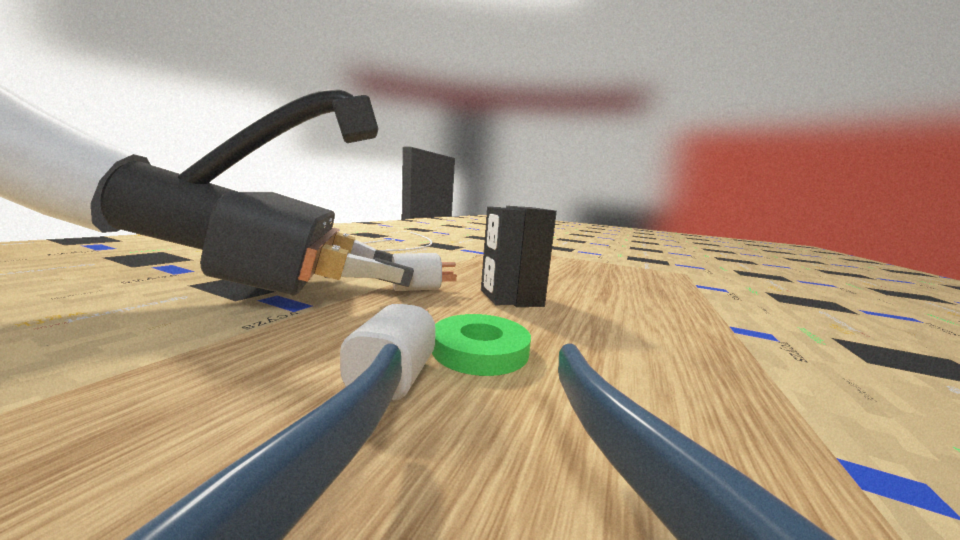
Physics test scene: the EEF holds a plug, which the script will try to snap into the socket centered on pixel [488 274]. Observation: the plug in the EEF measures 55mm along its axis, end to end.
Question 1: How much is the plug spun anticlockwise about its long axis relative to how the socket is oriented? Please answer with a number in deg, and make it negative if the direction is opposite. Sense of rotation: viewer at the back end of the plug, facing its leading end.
1
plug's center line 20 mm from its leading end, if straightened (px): [433, 270]
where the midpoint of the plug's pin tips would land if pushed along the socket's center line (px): [479, 270]
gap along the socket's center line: 24 mm
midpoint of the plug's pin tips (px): [455, 270]
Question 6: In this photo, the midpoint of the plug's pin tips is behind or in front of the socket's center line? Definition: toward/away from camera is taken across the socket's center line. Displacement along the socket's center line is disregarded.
behind
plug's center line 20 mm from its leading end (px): [433, 271]
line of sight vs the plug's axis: 75°
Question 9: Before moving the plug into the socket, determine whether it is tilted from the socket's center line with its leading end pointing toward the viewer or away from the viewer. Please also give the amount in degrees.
away, 2°
